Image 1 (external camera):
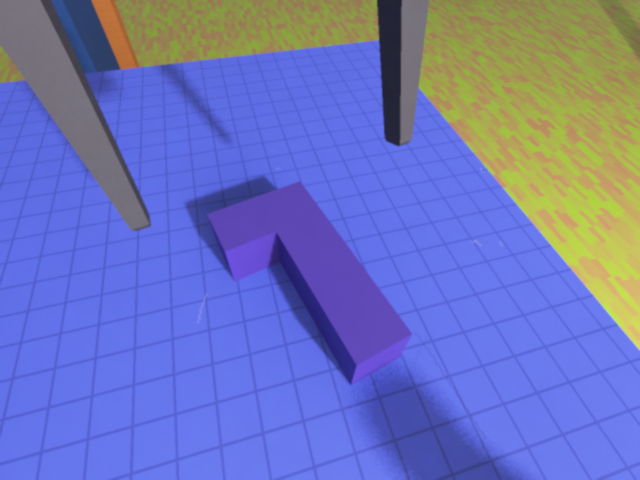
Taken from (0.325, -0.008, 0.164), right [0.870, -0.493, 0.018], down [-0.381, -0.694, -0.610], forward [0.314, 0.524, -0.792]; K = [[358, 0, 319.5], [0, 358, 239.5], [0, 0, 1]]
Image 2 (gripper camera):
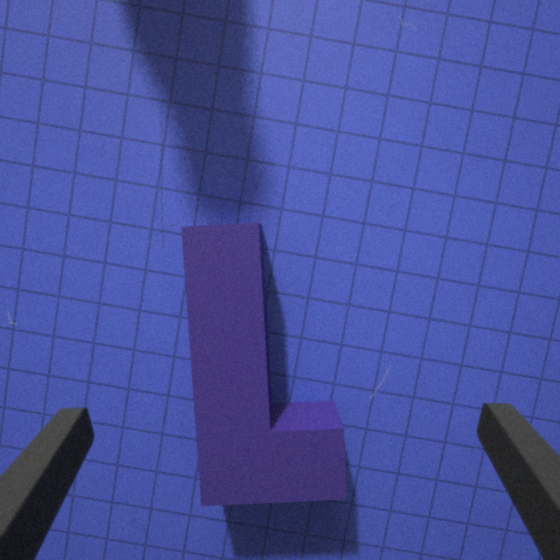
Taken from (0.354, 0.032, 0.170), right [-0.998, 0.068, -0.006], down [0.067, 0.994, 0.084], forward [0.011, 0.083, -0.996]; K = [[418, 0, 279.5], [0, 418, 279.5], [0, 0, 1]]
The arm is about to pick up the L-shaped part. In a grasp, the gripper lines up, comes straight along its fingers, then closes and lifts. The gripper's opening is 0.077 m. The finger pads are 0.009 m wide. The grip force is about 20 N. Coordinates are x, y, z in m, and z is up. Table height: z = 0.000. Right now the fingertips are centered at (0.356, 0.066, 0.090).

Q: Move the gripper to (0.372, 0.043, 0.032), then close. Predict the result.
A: The fingers miss it, and close on air.

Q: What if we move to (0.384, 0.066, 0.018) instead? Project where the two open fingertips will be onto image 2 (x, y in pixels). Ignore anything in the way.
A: (103, 344) and (311, 342)

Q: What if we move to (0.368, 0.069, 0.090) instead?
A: (32, 439) and (418, 435)
